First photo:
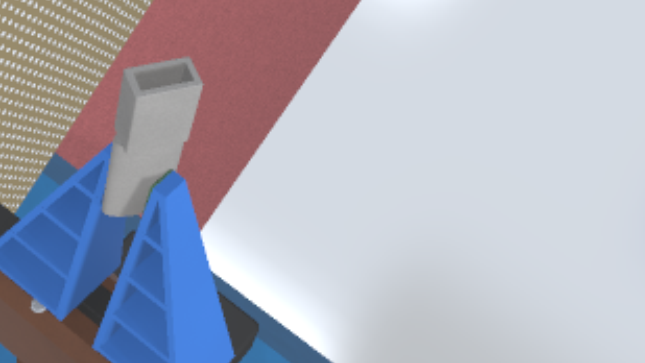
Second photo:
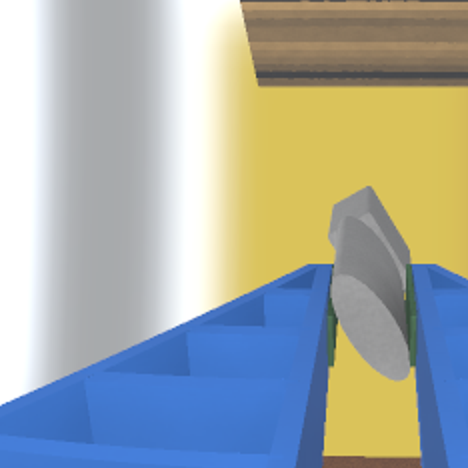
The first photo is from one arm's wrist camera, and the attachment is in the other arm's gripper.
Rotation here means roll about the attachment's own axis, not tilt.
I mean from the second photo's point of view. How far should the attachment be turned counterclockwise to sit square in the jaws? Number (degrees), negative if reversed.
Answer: -30
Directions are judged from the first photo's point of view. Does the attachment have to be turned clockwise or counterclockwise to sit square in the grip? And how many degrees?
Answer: Counterclockwise, 30°
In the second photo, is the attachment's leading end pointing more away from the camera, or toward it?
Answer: Away
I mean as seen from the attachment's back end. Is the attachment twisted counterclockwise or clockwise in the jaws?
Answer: Counterclockwise
